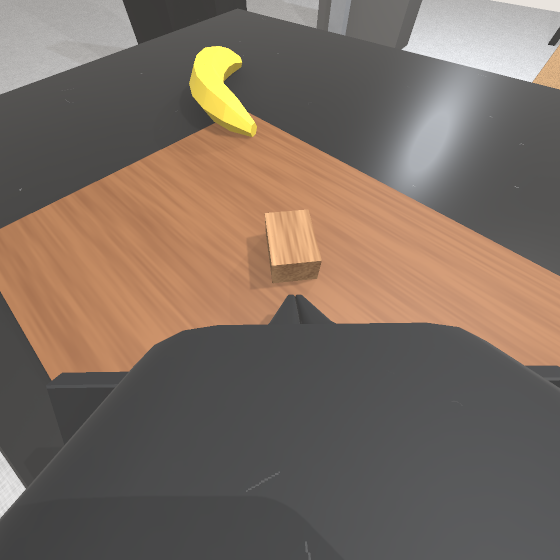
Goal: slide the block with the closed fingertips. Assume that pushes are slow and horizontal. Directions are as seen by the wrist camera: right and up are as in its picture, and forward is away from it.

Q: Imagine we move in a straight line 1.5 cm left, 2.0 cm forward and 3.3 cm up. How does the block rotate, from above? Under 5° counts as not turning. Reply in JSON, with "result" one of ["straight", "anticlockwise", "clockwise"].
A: {"result": "clockwise"}
